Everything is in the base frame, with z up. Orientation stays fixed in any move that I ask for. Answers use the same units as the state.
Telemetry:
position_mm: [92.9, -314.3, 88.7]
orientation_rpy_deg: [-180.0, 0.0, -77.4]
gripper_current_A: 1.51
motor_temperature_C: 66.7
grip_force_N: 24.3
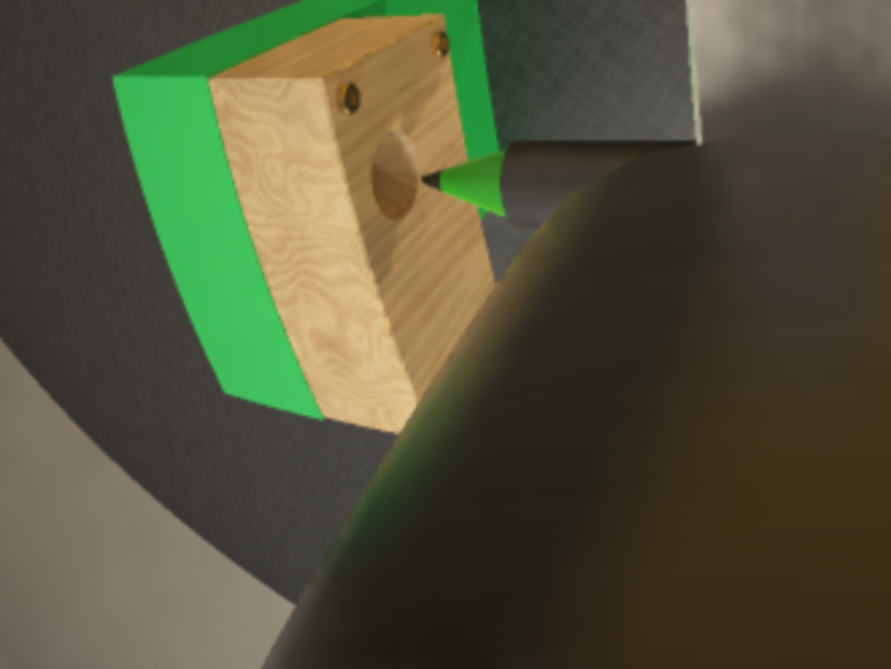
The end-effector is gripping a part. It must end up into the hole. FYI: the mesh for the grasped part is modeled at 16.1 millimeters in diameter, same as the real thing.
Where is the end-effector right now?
[92.9, -314.3, 88.7]
